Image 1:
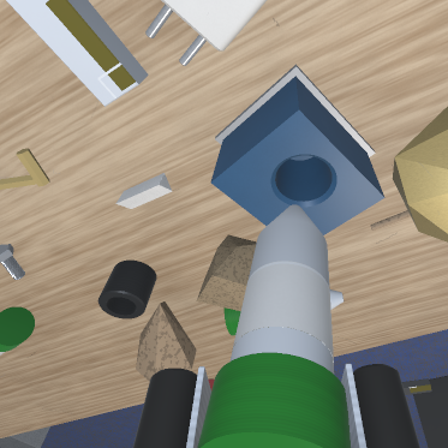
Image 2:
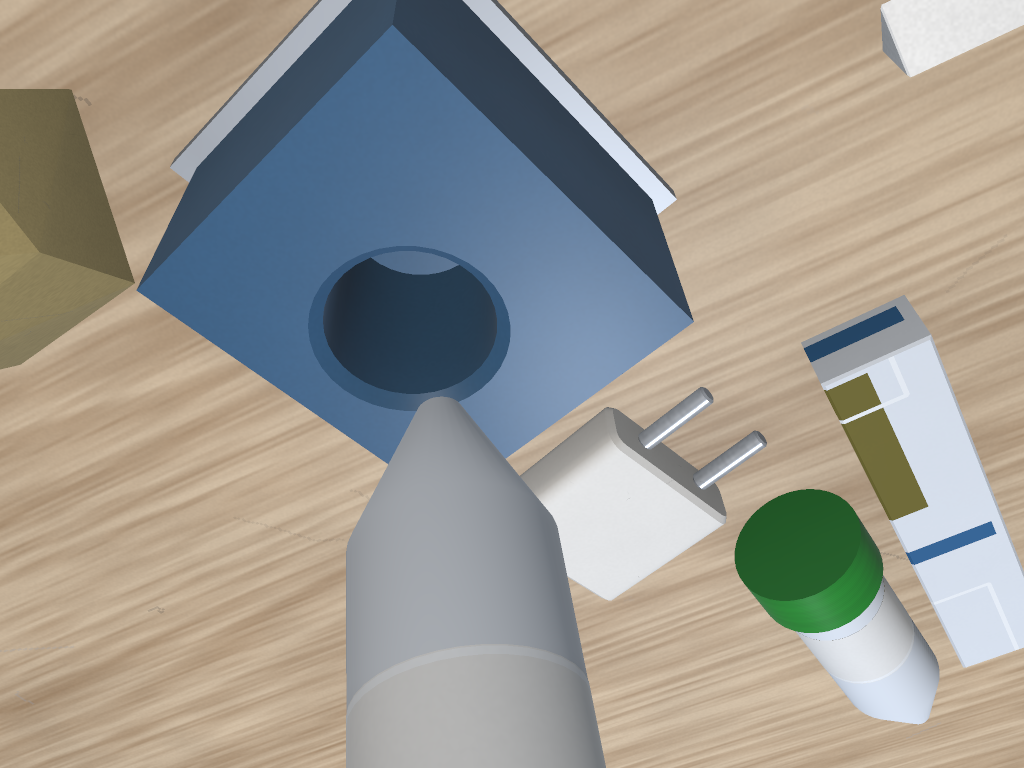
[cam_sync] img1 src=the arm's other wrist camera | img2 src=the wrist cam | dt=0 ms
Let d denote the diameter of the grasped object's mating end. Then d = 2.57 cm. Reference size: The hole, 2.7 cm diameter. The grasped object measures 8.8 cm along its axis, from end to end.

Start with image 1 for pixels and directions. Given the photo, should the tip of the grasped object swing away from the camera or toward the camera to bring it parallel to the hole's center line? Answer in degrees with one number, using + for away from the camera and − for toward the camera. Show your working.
Tip at (294, 210)
50 mm back along its center line: (286, 310)
If it were straight, that would be at (300, 323)
The difference has a component of 11.8 px toward the camera
At about 1.99 px/mm, that's 11.8 / 1.99 = 5.9 mm
Its rear end leans asin(5.9 / 50) = 7° that way, so its tip points away from the camera
Final answer: -7
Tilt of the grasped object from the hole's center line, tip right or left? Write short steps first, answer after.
Tip at (294, 210)
50 mm back along its center line: (286, 310)
If it were straight, that would be at (300, 323)
The difference has a component of 12.3 px left
At about 3.39 px/mm, that's 12.3 / 3.39 = 3.6 mm
Its rear end leans asin(3.6 / 50) = 4° that way, so its tip points right
Final answer: Right
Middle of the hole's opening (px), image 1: (303, 182)
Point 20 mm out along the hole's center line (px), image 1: (306, 210)
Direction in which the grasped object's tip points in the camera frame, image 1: [0.10, -0.45, 0.89]
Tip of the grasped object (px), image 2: (439, 413)
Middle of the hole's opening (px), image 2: (410, 333)
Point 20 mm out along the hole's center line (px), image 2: (404, 417)
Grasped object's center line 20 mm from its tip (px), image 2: (451, 530)
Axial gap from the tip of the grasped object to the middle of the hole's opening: 19.8 mm
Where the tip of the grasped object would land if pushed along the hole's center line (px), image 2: (441, 330)
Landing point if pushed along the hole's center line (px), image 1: (293, 182)
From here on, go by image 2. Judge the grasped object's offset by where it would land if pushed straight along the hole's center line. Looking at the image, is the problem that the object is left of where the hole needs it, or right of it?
It's right of it.
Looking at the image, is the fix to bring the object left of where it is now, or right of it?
The fix is to bring it left.
